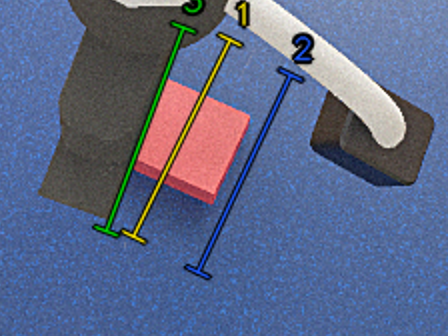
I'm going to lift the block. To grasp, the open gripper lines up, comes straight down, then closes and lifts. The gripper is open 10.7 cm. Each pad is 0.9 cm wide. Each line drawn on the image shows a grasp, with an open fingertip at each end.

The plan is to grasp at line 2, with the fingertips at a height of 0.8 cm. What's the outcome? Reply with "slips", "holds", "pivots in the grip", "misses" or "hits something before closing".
misses
